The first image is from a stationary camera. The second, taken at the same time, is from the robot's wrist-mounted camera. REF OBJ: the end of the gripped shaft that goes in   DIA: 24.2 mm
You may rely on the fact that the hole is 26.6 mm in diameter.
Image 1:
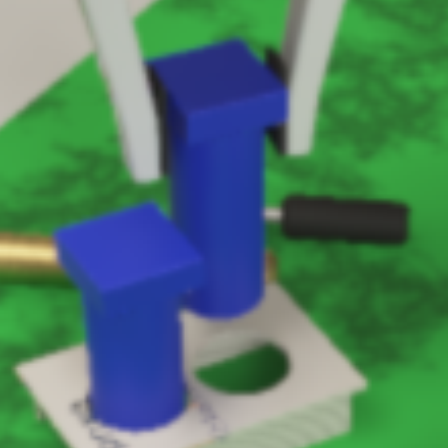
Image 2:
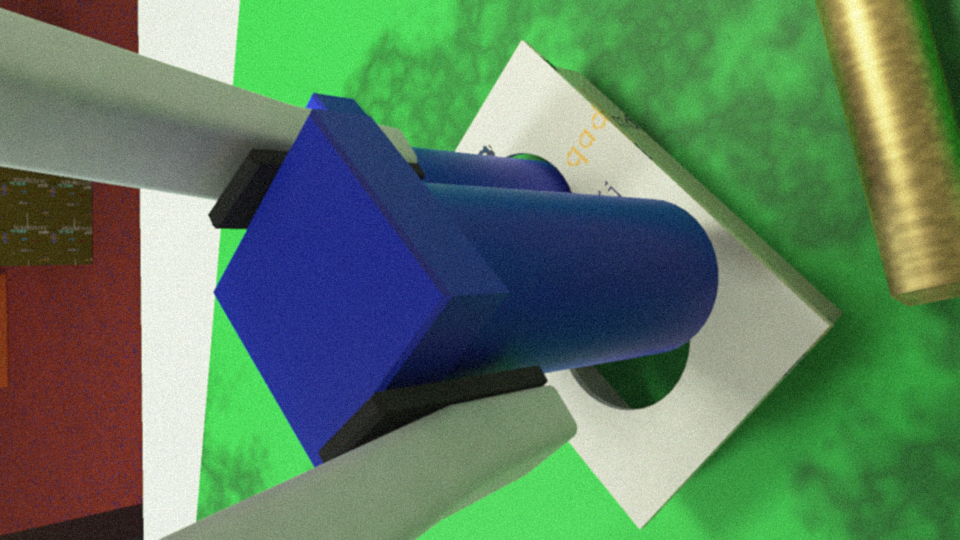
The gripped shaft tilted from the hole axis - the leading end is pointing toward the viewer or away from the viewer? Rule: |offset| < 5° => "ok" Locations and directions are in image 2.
ok

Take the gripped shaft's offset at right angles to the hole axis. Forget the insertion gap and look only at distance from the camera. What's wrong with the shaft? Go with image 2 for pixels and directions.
Too close to the camera.

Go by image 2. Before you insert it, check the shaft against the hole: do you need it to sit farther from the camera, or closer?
Farther

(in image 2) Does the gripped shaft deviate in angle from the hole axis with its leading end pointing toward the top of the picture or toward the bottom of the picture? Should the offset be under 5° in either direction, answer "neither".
neither
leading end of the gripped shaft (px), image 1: (218, 291)
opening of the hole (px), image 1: (241, 362)
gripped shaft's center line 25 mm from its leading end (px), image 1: (217, 213)
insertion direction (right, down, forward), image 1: [-0.06, 0.71, 0.70]
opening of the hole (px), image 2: (621, 334)
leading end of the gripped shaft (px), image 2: (647, 276)
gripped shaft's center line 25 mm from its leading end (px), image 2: (551, 281)
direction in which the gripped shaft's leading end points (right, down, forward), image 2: [0.66, -0.02, 0.75]
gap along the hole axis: 12.0 mm
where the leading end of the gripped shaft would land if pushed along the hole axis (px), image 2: (684, 274)
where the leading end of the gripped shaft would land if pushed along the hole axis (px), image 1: (219, 326)

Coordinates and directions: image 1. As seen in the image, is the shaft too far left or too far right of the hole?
Too far left

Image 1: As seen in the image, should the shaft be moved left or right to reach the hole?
Right
